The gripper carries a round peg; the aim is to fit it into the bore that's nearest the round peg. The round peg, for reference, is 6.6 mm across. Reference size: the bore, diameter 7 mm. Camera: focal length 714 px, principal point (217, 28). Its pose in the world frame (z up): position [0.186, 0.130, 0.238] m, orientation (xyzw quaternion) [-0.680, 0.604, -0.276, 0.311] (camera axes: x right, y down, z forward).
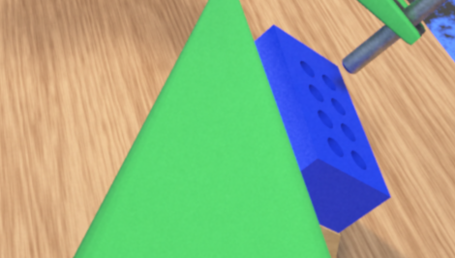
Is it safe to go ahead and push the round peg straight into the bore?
Yes. It's lined up and straight, so guide it straight in.
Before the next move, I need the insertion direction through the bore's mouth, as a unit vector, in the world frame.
[-0.18, 0.66, -0.73]
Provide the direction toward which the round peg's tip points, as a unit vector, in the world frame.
[-0.18, 0.66, -0.73]
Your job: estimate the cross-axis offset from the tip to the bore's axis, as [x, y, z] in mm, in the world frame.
[0.0, 0.0, 0.0]
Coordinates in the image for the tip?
(346, 68)
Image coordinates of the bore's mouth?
(329, 82)
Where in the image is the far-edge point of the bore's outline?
(331, 80)
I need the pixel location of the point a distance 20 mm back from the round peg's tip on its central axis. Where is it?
(392, 31)
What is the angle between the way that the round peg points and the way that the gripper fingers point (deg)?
93
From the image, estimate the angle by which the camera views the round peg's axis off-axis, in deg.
72
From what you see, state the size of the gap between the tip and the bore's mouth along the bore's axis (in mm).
8.2
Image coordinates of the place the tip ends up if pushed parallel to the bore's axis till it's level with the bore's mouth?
(329, 82)
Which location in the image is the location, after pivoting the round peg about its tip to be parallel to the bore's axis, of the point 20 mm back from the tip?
(392, 31)
